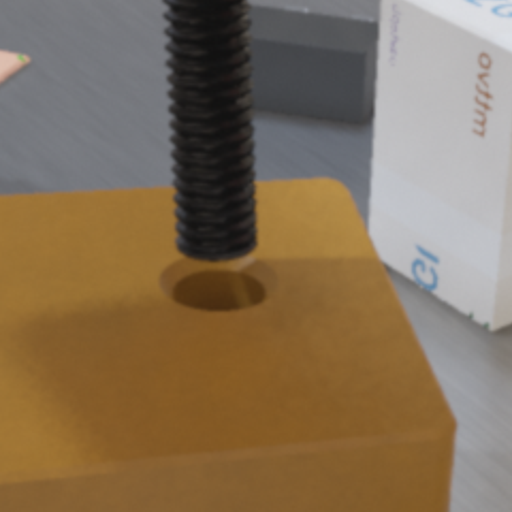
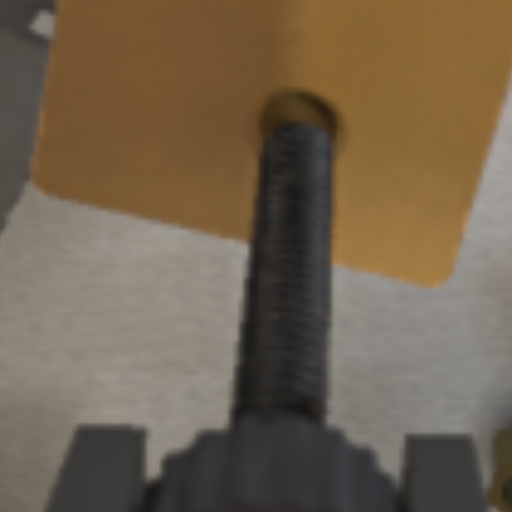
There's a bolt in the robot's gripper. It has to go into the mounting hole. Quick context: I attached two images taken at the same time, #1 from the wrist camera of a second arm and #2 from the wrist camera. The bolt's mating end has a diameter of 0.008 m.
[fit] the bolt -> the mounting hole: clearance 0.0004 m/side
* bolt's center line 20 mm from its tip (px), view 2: (288, 285)
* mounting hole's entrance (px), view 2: (296, 132)
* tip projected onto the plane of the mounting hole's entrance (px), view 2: (302, 133)
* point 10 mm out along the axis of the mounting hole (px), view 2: (280, 191)
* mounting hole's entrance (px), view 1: (219, 280)
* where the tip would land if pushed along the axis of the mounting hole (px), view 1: (217, 277)
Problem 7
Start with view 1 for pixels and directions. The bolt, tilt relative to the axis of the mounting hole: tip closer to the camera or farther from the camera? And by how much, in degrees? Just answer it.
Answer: 6° closer
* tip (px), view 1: (217, 247)
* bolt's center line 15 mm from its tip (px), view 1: (210, 95)
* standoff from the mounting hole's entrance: 3.3 mm
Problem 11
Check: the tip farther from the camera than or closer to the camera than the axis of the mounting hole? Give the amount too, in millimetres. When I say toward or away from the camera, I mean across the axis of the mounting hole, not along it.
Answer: 0.7 mm farther
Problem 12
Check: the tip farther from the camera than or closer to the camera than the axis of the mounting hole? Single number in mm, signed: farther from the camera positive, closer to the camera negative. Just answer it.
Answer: 0.7
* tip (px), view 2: (297, 151)
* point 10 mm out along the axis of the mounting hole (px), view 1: (219, 187)
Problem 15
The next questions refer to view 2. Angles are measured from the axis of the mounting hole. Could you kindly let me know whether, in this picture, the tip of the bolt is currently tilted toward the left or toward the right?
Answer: The tip is tilted toward the left.
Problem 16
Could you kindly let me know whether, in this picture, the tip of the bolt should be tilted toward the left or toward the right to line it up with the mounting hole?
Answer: The tip should be tilted toward the right.
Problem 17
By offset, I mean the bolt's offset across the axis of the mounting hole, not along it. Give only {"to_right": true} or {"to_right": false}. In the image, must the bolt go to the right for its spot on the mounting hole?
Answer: {"to_right": false}
